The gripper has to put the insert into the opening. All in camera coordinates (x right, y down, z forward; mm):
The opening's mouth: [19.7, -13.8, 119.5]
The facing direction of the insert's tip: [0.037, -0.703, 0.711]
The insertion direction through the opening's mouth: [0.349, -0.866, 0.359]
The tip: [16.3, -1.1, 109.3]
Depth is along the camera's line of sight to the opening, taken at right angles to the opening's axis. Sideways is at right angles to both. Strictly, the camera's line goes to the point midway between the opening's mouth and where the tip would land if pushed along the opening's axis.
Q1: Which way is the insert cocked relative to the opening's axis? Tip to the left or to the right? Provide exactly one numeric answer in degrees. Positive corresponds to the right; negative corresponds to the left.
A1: -16
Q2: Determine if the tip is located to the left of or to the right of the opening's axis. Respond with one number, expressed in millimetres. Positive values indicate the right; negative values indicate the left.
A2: 2.3
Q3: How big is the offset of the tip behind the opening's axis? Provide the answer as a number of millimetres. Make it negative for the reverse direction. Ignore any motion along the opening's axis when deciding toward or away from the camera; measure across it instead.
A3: -4.6
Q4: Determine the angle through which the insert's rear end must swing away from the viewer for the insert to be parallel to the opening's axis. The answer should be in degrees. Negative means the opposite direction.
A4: 24
